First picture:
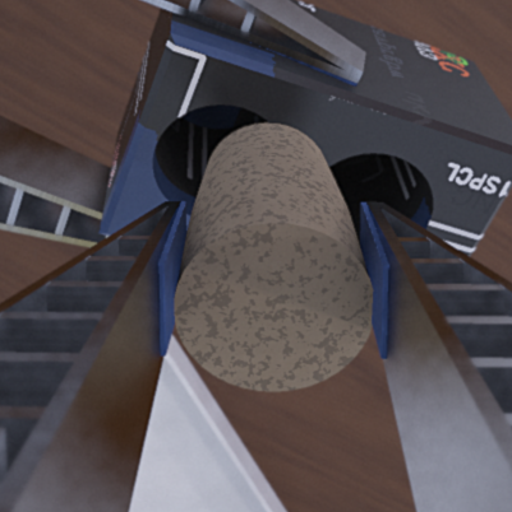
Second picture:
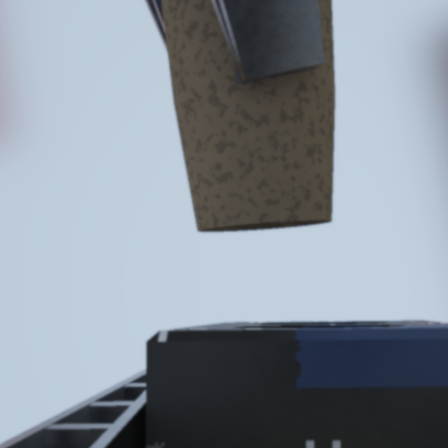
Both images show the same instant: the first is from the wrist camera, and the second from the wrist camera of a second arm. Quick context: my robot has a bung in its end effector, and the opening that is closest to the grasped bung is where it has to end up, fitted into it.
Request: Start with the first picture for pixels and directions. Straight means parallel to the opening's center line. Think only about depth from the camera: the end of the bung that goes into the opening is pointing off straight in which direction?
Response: Away from the camera
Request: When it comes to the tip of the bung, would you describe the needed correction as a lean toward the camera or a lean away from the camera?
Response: Toward
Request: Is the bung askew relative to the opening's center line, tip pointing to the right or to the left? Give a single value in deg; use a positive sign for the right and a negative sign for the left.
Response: 2
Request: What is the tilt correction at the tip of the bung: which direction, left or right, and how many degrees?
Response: Left, 2°
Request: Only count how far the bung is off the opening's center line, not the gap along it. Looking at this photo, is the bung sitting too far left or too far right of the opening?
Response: It's sitting too far right.
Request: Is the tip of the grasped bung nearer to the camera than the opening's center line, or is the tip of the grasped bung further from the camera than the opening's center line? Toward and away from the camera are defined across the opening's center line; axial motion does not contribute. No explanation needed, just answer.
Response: Nearer
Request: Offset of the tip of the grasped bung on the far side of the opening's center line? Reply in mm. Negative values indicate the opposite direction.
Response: -6
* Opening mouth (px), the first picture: (220, 165)
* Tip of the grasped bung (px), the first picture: (267, 179)
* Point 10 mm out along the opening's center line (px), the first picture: (221, 190)
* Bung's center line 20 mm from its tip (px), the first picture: (269, 232)
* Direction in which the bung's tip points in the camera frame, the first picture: [0.01, -0.40, 0.91]
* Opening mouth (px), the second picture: (319, 326)
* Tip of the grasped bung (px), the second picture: (265, 226)
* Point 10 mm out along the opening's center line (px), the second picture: (319, 265)
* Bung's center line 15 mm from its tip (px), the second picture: (258, 138)
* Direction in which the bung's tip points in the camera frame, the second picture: [0.08, 1.00, 0.03]
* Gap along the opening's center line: 17 mm
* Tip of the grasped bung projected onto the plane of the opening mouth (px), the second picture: (265, 326)
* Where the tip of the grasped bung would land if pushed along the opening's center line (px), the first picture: (262, 136)
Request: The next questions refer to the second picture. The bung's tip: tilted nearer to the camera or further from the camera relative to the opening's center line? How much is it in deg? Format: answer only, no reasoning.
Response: 3° further
